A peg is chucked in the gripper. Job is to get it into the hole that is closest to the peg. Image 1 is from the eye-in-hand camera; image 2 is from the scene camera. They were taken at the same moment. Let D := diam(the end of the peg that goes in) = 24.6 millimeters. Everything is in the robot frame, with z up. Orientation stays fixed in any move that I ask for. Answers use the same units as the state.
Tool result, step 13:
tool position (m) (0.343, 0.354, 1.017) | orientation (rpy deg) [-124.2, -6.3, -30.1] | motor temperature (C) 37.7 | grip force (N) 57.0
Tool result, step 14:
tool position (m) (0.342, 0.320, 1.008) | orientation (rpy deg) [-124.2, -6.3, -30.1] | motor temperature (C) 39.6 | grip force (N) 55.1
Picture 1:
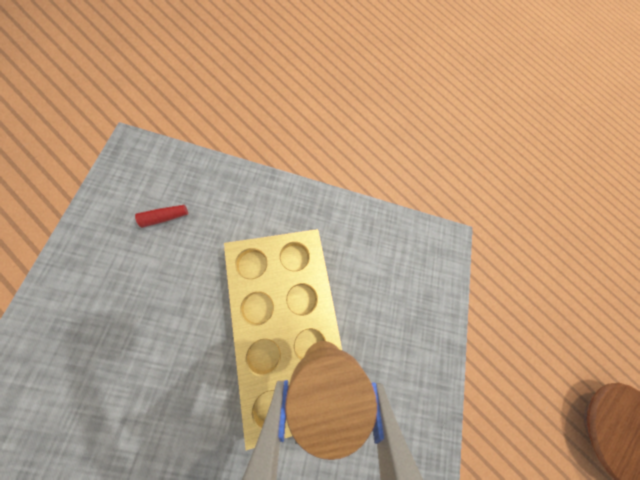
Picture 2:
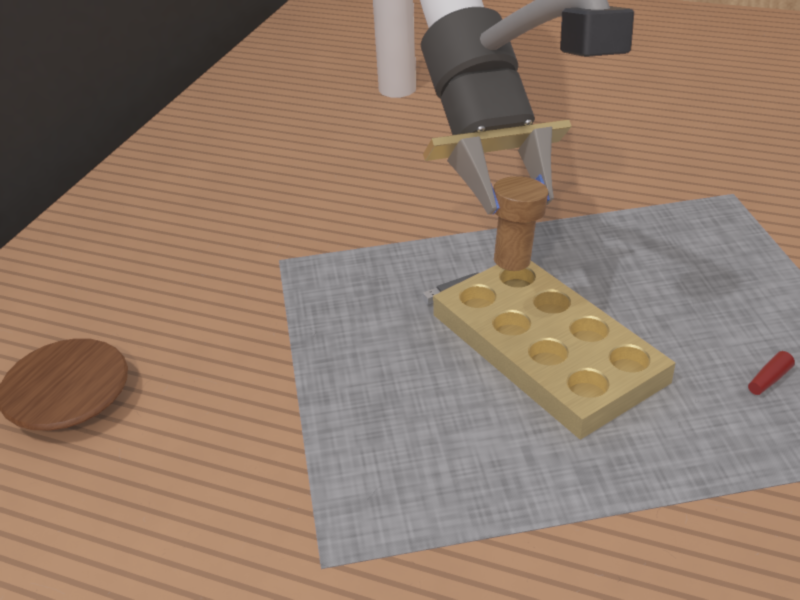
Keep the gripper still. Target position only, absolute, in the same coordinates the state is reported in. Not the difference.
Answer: (0.342, 0.320, 1.008)

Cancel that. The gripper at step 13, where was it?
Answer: (0.343, 0.354, 1.017)
